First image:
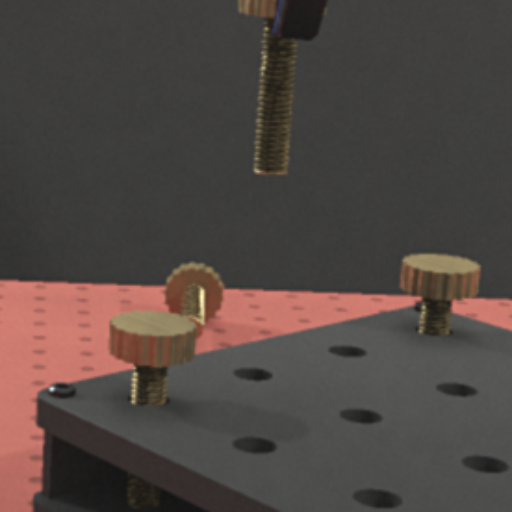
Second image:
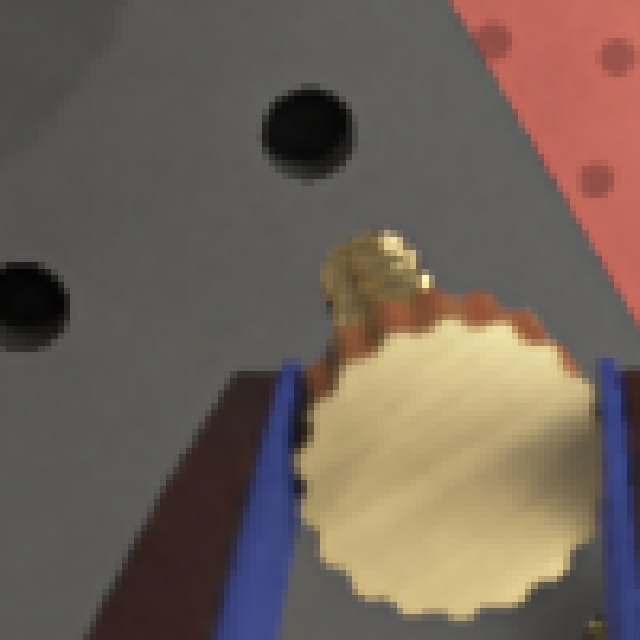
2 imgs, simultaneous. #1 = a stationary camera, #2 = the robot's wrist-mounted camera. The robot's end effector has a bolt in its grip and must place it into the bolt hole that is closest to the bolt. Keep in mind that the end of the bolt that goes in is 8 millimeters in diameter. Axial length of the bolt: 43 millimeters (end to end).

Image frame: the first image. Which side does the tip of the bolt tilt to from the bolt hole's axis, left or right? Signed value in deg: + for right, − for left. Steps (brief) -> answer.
Tip at (270, 172)
30 mm back along its center line: (279, 40)
If it were straight, that would be at (280, 40)
The difference has a component of 0.8 px left
At about 4.55 px/mm, that's 0.8 / 4.55 = 0.2 mm
Its rear end leans asin(0.2 / 30) = 0° that way
Answer: 0
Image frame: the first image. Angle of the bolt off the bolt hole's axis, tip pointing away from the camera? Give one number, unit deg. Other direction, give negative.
0
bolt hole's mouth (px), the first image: (252, 374)
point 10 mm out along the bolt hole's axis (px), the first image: (255, 333)
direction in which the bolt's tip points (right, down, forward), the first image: [-0.02, 0.96, 0.27]
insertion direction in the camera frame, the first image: [-0.02, 0.96, 0.26]
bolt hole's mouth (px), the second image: (308, 134)
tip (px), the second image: (370, 278)
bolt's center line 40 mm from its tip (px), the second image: (447, 454)
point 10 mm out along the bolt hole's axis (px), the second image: (318, 157)
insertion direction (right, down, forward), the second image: [-0.22, -0.23, 0.95]
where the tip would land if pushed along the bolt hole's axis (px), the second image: (310, 140)
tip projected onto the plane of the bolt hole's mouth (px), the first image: (255, 374)
